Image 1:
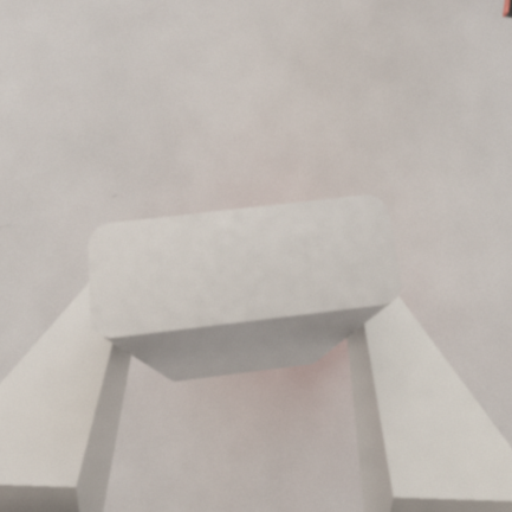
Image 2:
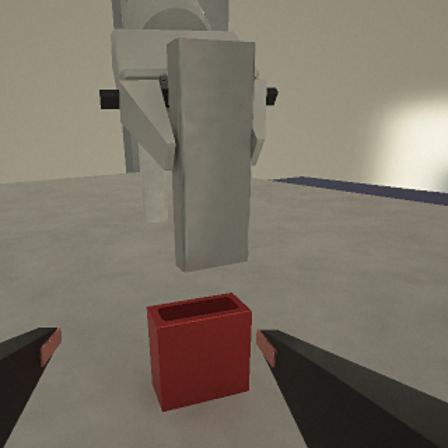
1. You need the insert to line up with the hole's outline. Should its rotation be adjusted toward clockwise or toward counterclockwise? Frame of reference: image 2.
It should be adjusted toward clockwise.
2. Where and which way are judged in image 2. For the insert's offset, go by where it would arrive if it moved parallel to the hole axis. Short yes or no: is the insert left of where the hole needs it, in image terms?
No
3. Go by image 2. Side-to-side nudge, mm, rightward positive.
-7.9 mm
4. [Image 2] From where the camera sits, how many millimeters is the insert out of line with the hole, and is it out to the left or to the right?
7.9 mm, to the right
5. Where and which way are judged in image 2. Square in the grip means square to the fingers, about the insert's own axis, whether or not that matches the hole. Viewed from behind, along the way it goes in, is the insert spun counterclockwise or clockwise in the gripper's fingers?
counterclockwise
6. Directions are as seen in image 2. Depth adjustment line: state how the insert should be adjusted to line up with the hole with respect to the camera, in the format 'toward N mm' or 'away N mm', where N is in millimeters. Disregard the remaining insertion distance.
toward 26.6 mm
